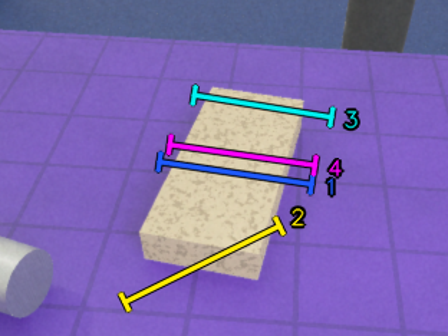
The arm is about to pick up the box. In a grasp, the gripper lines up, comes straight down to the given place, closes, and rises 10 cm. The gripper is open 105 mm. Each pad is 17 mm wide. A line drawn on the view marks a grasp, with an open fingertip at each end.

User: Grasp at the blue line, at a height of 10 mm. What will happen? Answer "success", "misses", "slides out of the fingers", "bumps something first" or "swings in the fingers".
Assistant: success
